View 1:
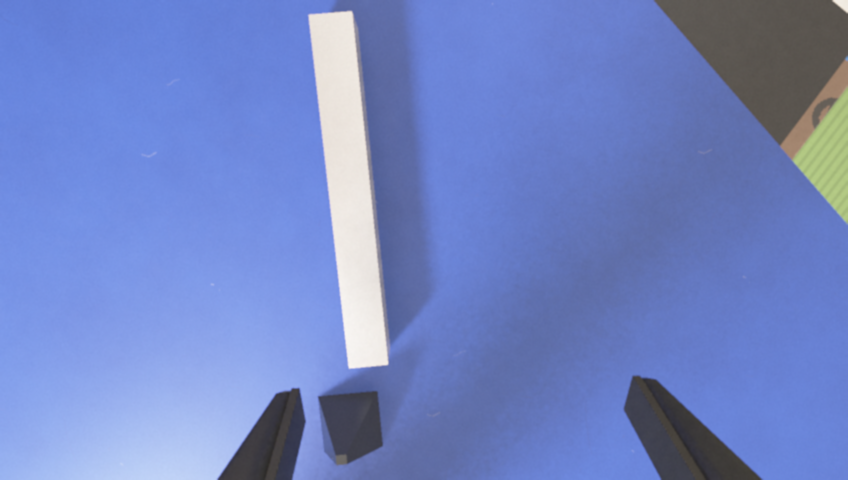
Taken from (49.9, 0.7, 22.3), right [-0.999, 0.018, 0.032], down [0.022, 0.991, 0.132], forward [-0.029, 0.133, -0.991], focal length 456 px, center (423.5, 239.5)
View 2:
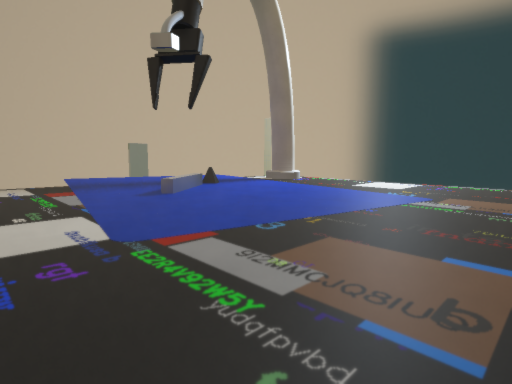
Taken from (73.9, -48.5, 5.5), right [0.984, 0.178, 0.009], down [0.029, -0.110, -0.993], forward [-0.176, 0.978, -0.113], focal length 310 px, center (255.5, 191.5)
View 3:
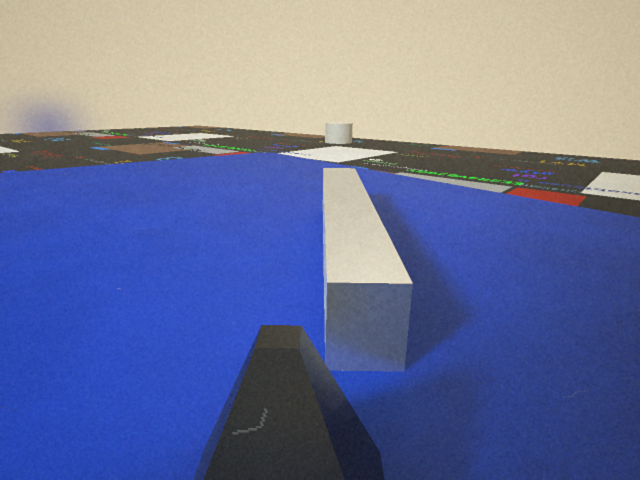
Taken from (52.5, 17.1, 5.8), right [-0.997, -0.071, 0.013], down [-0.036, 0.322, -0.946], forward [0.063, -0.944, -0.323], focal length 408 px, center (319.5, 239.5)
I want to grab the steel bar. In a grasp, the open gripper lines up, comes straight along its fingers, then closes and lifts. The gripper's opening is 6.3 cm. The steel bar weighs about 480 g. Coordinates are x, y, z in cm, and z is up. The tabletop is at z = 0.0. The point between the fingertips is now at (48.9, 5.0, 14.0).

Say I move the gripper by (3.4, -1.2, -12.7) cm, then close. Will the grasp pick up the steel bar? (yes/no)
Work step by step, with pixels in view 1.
Open fingertips: (291, 247) and (427, 243)
Their height above the table: 1.3 cm
Way in: clear.
The fingers overlap it by 1.1 cm from their tips.
Width at the pads: 1.8 cm
Once gripped, the pads press on it head-on.
Weight: about 480 g
Center of mass: (353, 197)
The pads can hold that.
Answer: yes

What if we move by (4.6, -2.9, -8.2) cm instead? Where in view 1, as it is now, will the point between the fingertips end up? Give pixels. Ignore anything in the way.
(311, 217)

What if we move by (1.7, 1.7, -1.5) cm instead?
(385, 439)

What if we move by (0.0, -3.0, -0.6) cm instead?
(462, 241)

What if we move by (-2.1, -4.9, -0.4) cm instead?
(574, 140)

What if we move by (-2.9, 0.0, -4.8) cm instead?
(542, 318)
